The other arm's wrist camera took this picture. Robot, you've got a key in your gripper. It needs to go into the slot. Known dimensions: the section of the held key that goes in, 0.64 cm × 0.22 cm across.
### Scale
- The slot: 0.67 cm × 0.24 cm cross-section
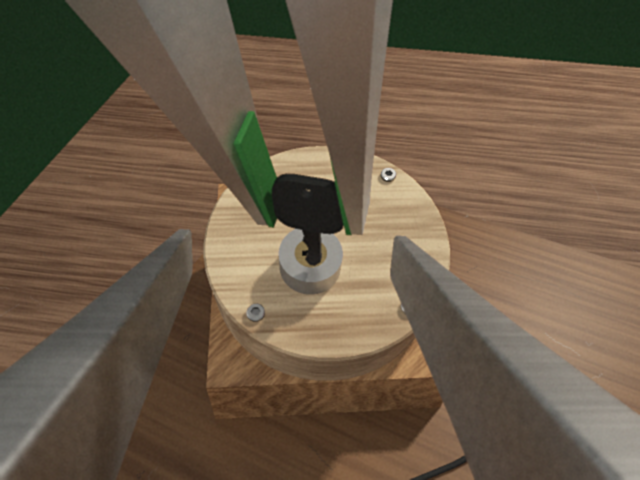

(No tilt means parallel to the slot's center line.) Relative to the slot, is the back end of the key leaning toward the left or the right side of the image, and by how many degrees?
Toward the left side, 4 degrees
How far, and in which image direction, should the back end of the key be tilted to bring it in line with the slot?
4° to the right
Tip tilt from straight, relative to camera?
6° toward the camera.
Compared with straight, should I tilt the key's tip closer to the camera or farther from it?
Farther from the camera.
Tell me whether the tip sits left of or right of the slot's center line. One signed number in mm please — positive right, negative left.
1.0
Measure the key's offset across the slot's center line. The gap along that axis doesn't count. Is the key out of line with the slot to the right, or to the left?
right
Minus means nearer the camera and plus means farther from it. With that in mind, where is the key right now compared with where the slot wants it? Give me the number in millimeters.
-5.9 mm
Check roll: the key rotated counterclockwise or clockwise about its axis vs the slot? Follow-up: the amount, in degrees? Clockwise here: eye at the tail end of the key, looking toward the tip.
17 deg clockwise
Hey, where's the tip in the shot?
(312,263)
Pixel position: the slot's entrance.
(310,252)
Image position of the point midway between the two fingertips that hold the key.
(314,216)
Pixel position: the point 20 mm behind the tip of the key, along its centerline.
(310,230)
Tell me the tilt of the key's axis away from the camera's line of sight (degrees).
34
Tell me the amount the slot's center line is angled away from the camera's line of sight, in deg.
29
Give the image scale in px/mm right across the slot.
2.6
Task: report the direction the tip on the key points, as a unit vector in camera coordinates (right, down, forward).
[0.02, 0.59, 0.80]
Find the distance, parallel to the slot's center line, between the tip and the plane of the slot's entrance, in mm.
3.0 mm
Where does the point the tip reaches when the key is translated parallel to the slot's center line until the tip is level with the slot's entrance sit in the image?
(312,266)
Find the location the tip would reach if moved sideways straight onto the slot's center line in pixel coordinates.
(311,249)
